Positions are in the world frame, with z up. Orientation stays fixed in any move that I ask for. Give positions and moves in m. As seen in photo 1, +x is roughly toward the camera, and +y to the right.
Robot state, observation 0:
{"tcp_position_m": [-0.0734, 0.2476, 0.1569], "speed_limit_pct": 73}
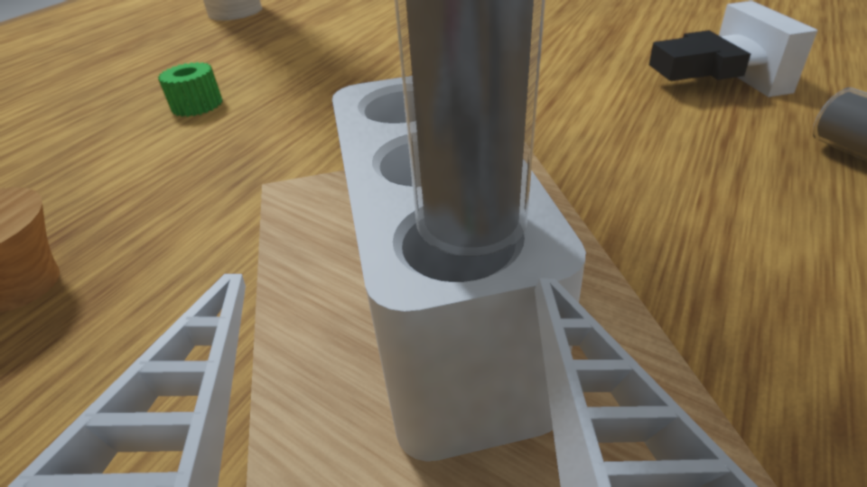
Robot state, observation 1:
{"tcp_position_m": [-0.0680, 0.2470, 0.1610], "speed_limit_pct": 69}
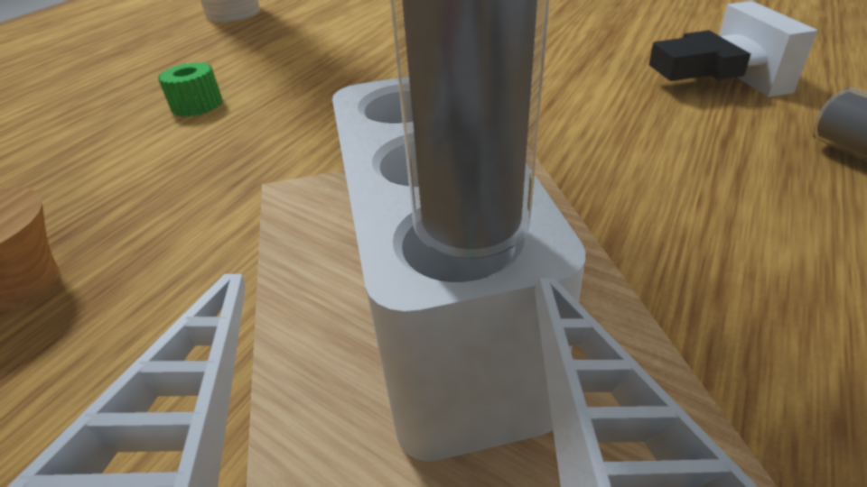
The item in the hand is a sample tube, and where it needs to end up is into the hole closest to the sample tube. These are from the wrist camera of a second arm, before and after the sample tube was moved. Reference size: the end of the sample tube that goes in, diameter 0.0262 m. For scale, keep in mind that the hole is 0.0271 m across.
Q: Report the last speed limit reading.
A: 69%
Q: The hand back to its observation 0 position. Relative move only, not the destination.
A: [-0.0054, 0.0006, -0.0041]
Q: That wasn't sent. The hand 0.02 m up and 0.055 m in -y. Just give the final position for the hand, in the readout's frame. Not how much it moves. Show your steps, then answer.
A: Now at [-0.0680, 0.2470, 0.1610]
Move by [0.0000, -0.0550, 0.0200]
x: -0.0680 + 0.0000 = -0.0680
y: 0.2470 - 0.0550 = 0.1920
z: 0.1610 + 0.0200 = 0.1810
So: [-0.0680, 0.1920, 0.1810]
